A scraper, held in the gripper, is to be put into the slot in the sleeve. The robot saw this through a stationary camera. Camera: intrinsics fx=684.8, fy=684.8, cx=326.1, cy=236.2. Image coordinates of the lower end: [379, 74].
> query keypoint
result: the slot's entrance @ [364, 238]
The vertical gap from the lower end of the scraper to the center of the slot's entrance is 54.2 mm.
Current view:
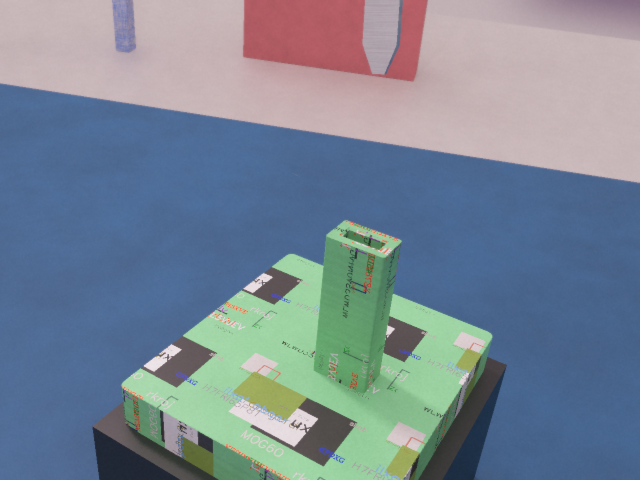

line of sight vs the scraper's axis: 90°
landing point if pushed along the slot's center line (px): [358, 238]
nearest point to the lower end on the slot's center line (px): [385, 74]
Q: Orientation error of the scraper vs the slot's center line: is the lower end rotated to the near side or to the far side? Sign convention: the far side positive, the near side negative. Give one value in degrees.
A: -17
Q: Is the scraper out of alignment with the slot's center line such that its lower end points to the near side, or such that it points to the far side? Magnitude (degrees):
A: near side, 17°
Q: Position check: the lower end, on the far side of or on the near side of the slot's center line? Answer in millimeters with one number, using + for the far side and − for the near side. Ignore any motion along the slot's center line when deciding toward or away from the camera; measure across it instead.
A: -0.5
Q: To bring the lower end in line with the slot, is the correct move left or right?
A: right
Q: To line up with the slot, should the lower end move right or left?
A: right
